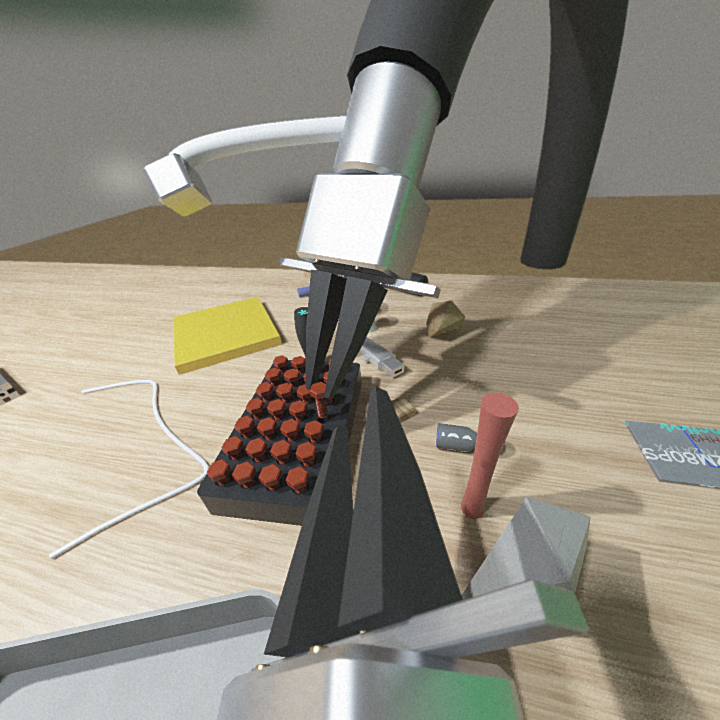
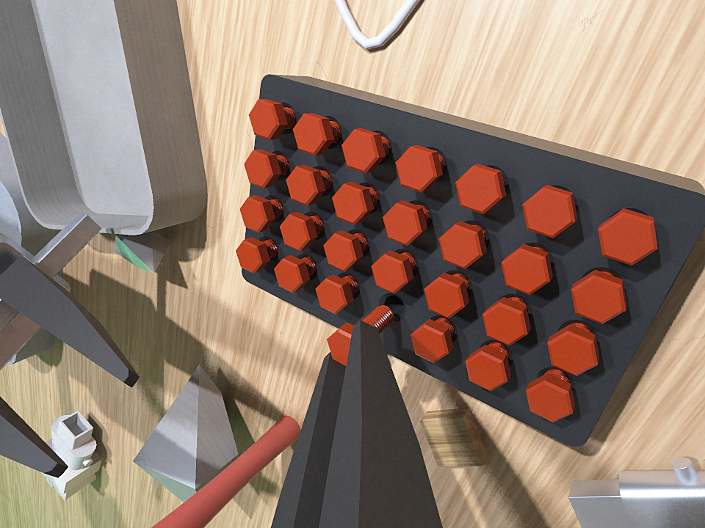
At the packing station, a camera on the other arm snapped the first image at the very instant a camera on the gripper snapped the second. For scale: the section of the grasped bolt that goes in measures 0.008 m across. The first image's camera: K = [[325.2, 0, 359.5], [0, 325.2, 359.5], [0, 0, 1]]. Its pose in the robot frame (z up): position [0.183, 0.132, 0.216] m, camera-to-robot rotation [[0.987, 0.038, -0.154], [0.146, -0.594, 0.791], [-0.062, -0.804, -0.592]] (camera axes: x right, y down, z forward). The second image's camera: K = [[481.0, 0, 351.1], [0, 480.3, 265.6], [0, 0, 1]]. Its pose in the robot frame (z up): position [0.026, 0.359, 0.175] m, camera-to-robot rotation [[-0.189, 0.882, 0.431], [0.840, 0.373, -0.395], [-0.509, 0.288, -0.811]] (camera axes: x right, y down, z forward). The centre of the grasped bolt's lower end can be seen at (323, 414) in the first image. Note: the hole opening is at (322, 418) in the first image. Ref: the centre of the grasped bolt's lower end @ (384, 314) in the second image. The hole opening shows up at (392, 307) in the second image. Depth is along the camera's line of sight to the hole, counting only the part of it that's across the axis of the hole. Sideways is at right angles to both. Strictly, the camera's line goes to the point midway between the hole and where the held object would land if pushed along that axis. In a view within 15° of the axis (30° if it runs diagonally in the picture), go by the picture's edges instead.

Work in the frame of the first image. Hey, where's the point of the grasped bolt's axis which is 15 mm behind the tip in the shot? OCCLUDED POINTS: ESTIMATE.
(320, 401)

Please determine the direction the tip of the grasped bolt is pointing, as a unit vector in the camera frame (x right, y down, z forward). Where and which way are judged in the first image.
[0.04, 0.80, 0.59]

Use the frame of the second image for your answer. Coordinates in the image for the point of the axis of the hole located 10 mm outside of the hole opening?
(380, 317)

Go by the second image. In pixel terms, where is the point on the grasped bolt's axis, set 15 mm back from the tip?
(364, 331)

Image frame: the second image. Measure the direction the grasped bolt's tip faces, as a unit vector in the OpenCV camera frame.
[0.51, -0.31, 0.80]

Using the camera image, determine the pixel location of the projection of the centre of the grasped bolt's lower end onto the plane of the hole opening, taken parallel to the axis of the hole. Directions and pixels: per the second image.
(390, 310)

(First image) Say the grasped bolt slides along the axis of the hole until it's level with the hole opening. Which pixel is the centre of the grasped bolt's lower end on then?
(323, 419)

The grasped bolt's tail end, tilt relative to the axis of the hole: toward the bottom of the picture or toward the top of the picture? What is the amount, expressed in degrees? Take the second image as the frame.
1° down

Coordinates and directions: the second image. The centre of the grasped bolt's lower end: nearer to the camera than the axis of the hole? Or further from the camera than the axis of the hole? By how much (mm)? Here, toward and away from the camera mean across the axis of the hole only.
1.4 mm further

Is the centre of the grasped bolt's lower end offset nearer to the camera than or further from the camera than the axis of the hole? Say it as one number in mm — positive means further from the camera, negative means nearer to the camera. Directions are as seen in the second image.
1.4

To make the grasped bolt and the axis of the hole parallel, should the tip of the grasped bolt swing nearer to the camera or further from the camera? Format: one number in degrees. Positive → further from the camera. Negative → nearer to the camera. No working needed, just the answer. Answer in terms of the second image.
1

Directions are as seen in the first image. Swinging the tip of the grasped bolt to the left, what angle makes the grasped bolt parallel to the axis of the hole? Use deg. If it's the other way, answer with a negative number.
-1
